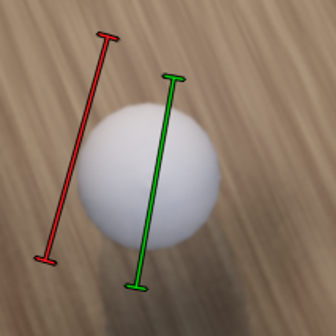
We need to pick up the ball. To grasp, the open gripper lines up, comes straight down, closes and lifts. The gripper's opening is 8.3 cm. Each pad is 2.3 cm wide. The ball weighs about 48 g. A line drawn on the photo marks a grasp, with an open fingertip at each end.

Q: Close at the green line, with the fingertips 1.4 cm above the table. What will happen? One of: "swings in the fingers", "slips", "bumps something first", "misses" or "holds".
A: holds
